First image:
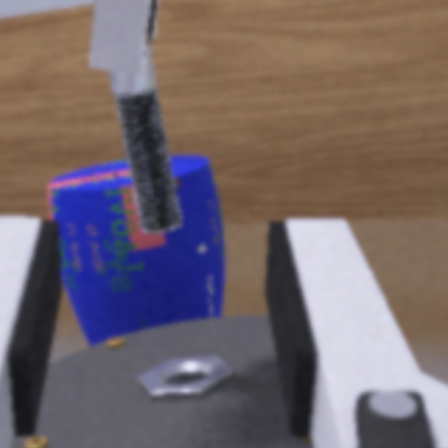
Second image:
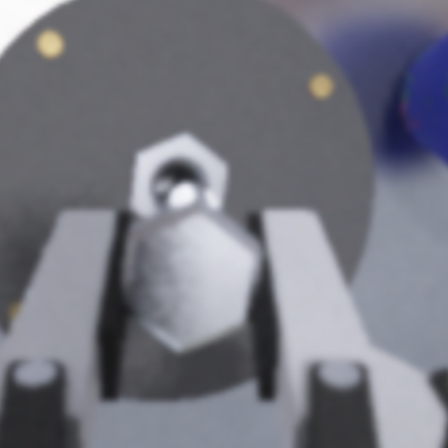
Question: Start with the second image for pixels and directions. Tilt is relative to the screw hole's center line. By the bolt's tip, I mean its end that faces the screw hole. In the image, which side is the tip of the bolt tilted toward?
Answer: Right
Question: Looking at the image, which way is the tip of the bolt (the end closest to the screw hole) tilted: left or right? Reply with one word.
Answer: right
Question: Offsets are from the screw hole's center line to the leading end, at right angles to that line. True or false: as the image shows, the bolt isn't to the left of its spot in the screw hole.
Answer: False
